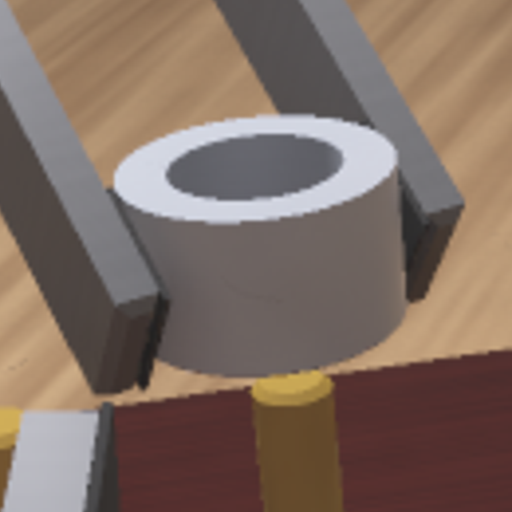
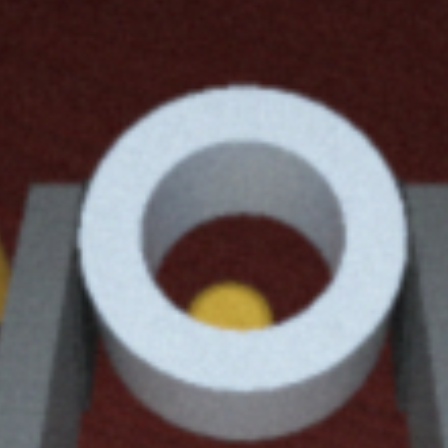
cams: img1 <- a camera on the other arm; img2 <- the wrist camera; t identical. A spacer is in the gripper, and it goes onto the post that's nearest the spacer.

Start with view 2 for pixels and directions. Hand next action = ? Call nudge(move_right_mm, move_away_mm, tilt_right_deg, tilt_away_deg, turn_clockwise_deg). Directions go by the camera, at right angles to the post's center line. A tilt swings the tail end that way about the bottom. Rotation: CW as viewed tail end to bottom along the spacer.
nudge(-1.5, 0.4, 0, 0, 0)
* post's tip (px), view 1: (290, 379)
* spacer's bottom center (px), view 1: (270, 317)
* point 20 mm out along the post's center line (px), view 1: (273, 202)
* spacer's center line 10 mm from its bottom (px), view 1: (261, 228)
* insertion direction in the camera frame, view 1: [0.07, 0.86, 0.51]
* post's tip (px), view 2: (229, 320)
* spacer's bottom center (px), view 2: (243, 298)
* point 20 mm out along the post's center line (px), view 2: (226, 247)
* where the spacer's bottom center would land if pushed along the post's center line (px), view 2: (244, 323)
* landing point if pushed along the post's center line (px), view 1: (276, 381)
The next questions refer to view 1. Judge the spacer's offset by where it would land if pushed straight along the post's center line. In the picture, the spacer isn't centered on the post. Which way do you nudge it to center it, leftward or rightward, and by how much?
Rightward, 1.5 mm
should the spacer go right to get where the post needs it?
yes
